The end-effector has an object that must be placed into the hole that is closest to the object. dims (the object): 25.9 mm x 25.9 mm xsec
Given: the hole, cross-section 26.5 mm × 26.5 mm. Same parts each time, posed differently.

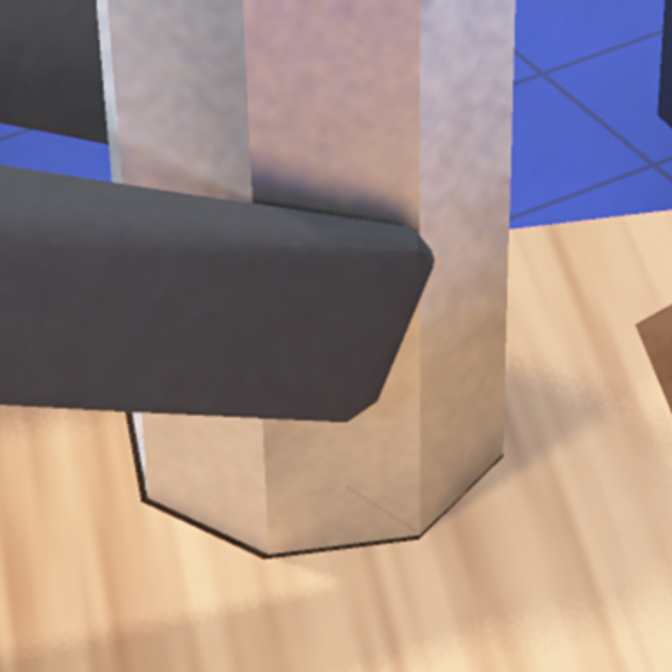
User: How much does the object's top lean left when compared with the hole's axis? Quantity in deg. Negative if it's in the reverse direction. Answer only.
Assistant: 0
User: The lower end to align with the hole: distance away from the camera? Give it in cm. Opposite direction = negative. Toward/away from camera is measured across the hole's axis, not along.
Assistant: 0.00
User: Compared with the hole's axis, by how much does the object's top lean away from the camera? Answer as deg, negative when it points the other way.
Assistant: 0
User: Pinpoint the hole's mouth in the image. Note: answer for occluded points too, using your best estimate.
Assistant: (311, 431)
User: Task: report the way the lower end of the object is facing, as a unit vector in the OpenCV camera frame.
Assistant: [0.04, 0.75, 0.66]

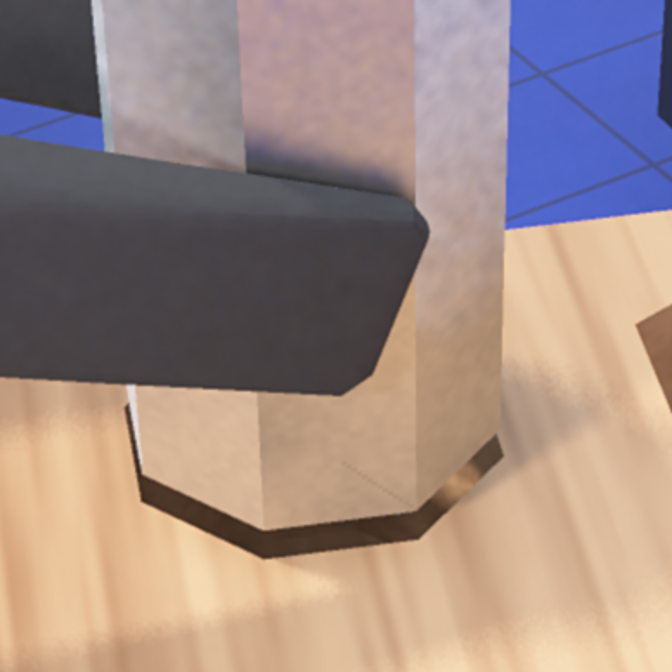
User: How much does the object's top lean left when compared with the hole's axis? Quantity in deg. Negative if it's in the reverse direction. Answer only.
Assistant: 0
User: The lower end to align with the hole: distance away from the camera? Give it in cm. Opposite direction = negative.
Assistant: 0.00
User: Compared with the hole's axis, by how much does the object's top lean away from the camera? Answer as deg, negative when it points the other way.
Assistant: 0
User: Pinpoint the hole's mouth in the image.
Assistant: (311, 431)
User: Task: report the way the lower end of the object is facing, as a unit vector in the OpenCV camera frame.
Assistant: [0.05, 0.75, 0.66]
